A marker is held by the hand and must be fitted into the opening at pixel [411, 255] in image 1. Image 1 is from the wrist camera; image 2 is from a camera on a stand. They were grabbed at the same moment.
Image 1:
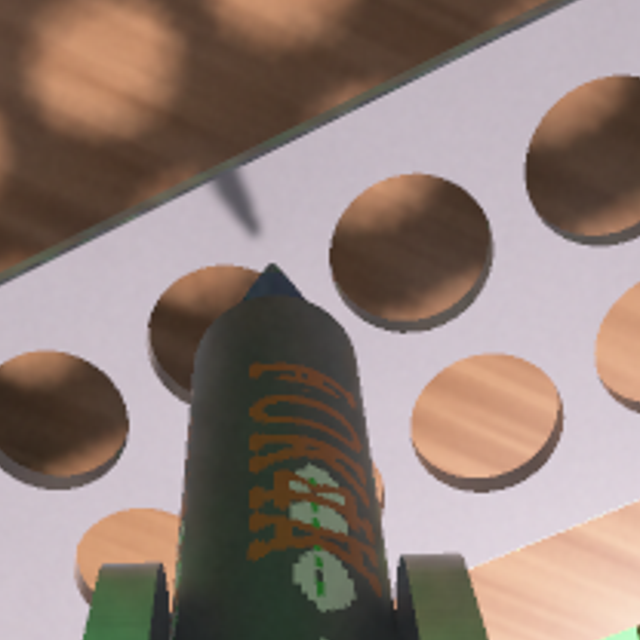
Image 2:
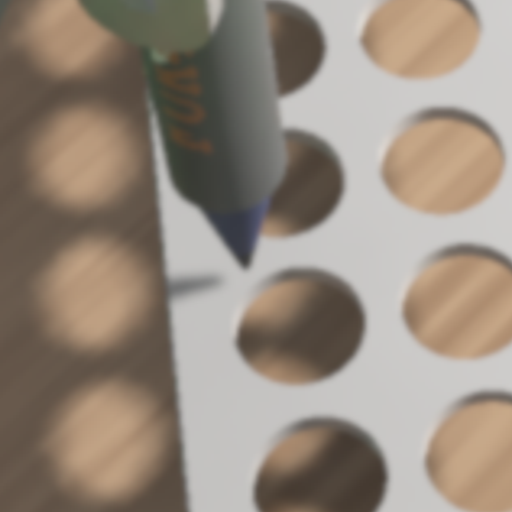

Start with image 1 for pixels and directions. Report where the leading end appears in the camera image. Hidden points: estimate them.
(272, 270)

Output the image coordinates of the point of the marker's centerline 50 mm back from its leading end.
(278, 482)

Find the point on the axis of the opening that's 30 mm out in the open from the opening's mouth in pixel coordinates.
(440, 362)

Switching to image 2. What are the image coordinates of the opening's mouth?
(281, 182)

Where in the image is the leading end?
(245, 265)

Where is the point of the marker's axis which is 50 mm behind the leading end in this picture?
(210, 70)

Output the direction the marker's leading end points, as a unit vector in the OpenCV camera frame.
[-0.06, 0.54, 0.84]

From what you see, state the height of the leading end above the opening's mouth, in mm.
2.9 mm

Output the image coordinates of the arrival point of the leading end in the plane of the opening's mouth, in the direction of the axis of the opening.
(247, 274)

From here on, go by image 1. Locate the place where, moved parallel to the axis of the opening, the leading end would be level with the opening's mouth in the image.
(272, 261)

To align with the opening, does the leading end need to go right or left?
Right
